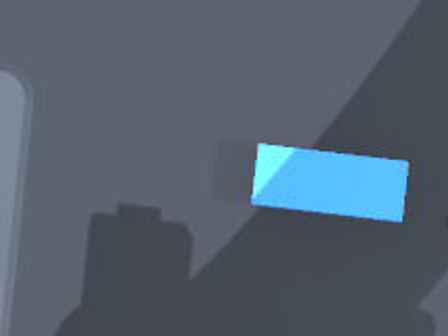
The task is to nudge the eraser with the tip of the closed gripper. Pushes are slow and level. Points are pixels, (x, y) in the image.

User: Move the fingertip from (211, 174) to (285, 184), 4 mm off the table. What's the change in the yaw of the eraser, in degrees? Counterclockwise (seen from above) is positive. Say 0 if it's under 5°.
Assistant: 0
